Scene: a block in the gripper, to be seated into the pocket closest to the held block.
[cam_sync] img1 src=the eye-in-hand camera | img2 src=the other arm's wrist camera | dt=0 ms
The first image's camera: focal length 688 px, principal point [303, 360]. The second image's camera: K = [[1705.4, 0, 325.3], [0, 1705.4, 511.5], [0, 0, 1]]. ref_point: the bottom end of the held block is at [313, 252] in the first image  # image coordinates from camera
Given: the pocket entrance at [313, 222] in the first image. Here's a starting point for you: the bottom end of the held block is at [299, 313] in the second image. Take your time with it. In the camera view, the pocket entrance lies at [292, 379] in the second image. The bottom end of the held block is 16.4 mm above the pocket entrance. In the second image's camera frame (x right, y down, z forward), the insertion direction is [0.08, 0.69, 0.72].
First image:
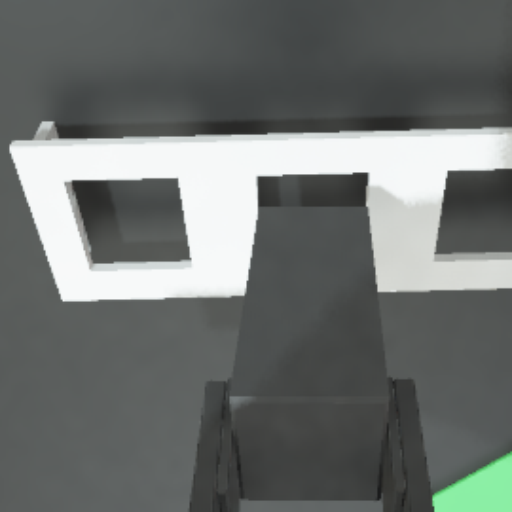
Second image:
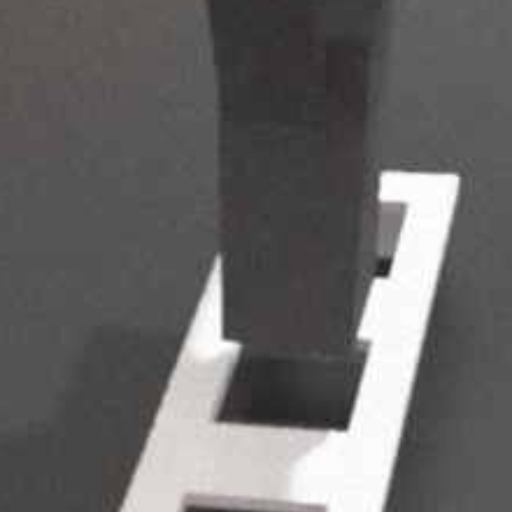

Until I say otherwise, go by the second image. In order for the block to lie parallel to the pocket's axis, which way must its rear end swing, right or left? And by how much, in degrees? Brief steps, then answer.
Leading end at [299, 313]
30 mm back along its center line: [303, 177]
If it were straight, that would be at [283, 180]
The difference has a component of 20.9 px right
At about 5.7 px/mm, that's 20.9 / 5.7 = 3.7 mm
Its rear end leans asin(3.7 / 30) = 7° that way, so its leading end points left
Answer: 7° left
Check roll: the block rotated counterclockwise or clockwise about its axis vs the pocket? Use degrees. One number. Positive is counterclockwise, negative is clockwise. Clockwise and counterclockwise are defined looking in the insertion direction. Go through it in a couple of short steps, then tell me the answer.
Across its leading end, its midline runs from [239, 304] to [359, 322]
Matched to the pocket, that would run from [239, 304] to [359, 322]
So it's rolled about 0°
Answer: 0
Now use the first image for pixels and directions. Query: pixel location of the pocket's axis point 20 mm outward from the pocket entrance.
[316, 271]
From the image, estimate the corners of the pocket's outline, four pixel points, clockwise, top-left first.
[255, 175], [369, 172], [364, 263], [262, 266]
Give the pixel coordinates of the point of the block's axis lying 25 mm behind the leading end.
[312, 314]
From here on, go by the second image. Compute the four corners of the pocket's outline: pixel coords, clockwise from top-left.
[240, 330], [374, 338], [349, 433], [207, 422]
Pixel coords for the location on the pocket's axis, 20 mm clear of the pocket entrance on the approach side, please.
[282, 299]
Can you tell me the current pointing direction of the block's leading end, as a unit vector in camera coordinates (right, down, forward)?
[-0.04, 0.71, 0.70]
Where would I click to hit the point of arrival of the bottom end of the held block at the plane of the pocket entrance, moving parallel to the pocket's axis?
[306, 379]
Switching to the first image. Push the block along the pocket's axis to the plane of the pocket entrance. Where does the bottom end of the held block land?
[311, 213]
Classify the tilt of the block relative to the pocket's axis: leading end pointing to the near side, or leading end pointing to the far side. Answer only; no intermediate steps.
far side
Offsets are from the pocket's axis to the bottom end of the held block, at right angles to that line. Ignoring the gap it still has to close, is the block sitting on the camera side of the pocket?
Yes
